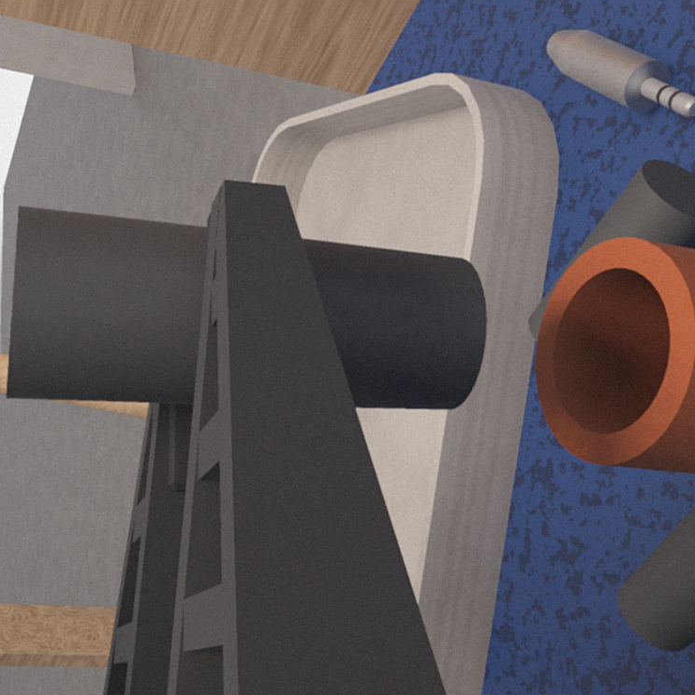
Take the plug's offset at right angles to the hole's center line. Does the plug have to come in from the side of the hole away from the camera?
Yes

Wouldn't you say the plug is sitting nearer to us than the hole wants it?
No

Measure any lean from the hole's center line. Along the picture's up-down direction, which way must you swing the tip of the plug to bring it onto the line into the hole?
Downward

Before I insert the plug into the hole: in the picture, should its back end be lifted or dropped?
Lifted

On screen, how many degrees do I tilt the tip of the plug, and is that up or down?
4°, down

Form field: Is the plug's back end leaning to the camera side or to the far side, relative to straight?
The back end leans 8° to the far side.

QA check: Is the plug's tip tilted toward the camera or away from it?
The tip is tilted 8° toward the camera.
